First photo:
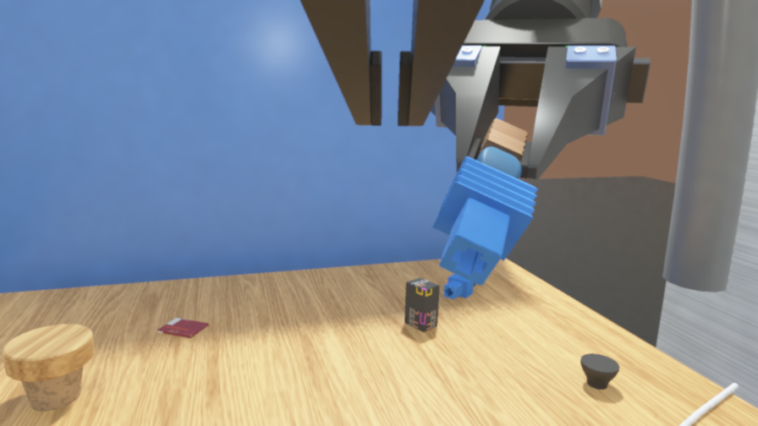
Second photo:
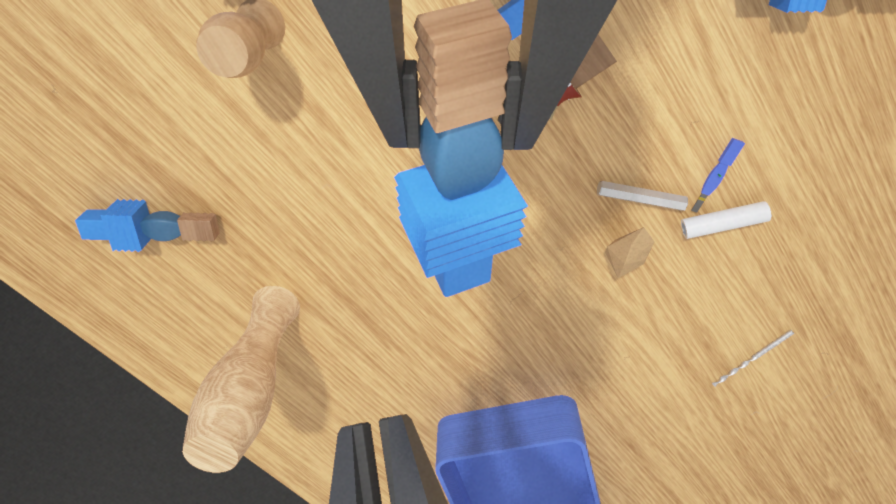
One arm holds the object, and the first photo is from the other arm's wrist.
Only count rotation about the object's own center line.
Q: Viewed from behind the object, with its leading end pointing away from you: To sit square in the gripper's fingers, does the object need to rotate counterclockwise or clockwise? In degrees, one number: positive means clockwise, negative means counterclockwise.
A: 24
